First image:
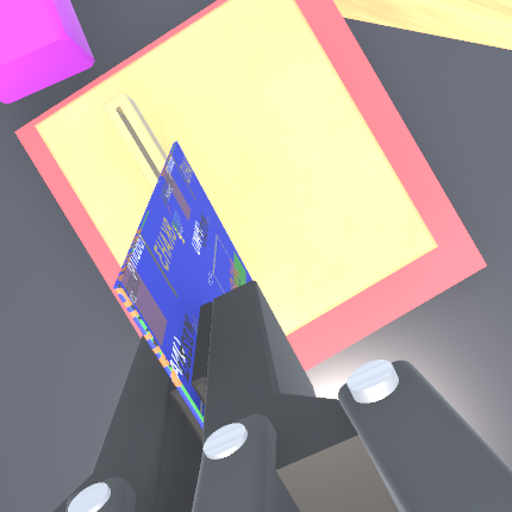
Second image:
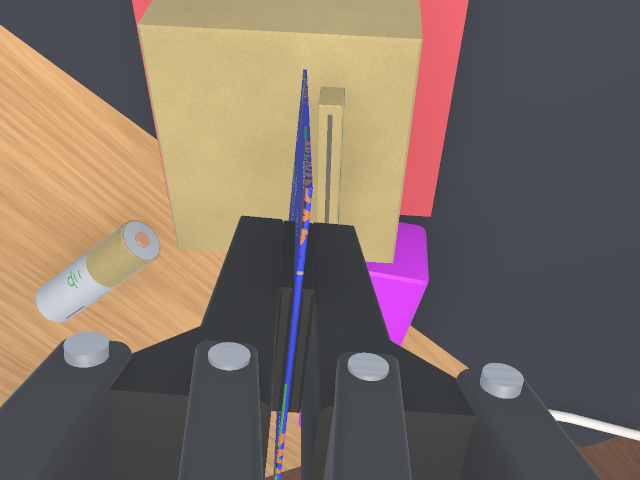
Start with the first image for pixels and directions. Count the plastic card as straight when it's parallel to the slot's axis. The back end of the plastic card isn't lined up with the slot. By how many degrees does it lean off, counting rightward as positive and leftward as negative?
+4.9°
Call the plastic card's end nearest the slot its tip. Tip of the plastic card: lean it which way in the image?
Right
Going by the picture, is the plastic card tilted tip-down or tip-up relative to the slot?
tip-up
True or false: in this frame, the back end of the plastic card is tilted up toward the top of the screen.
False
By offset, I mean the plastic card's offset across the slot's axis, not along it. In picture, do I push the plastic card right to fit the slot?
No
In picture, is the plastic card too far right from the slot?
Yes
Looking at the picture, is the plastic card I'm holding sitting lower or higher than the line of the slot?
lower
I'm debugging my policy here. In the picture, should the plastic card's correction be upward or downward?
Upward
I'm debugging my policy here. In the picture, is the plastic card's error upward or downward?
Downward
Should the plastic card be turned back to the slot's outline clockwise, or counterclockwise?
counterclockwise
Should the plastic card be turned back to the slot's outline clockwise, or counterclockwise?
counterclockwise
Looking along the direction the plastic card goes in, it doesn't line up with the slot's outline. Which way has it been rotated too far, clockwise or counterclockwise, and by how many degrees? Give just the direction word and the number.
clockwise 4.8
